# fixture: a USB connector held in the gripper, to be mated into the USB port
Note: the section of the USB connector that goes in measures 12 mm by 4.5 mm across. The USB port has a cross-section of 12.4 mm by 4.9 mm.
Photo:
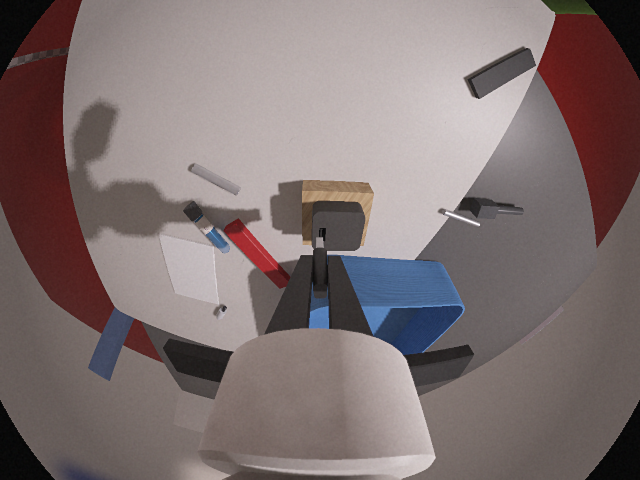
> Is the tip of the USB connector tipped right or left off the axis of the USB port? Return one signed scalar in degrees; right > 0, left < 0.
+1

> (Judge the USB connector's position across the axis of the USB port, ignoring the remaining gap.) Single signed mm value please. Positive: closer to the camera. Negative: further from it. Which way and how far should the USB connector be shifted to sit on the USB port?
-4

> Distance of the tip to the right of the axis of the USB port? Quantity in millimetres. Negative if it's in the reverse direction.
-2

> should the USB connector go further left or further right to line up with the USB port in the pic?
further right

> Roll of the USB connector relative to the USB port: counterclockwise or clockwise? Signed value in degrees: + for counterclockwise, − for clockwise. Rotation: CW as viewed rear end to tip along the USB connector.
+2
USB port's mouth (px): (322, 234)
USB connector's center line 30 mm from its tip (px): (320, 279)
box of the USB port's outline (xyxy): [318, 227, 326, 241]
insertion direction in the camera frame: [-0.03, -0.63, 0.78]
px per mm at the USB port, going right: 1.4
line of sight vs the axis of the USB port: 38°
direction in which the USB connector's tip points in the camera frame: [-0.02, -0.65, 0.76]
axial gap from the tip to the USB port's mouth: 15 mm
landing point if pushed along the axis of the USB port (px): (318, 230)
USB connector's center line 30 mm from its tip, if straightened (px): (320, 278)
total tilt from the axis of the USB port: 2°
